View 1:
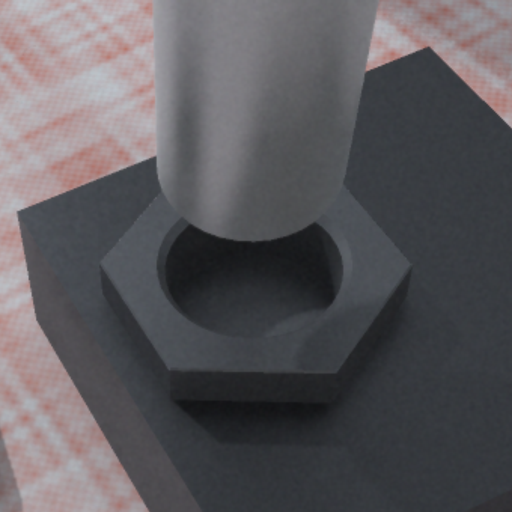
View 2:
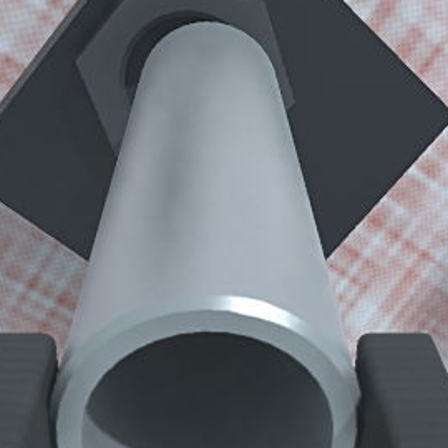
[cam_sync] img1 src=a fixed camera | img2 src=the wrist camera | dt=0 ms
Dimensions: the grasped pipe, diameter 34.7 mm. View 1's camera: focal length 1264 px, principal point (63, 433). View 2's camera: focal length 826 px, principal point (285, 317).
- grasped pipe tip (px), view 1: (250, 162)
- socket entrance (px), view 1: (253, 262)
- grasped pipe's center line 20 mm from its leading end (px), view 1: (256, 90)
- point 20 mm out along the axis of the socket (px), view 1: (256, 191)
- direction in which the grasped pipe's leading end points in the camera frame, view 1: [0.08, 0.42, 0.90]
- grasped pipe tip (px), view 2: (209, 93)
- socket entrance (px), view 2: (189, 83)
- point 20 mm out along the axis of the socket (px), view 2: (198, 98)
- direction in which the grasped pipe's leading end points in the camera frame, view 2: [-0.08, -0.51, 0.86]
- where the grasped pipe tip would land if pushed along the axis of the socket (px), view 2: (197, 76)
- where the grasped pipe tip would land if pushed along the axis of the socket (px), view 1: (247, 251)
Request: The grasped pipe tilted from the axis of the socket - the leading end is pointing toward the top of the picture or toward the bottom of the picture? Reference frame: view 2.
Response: up
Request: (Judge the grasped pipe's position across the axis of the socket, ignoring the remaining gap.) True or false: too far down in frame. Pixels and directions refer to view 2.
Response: False
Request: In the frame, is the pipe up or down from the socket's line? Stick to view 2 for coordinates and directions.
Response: It's up from the line in the frame.
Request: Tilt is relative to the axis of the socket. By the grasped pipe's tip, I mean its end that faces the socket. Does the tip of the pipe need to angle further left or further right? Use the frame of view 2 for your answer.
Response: Further left
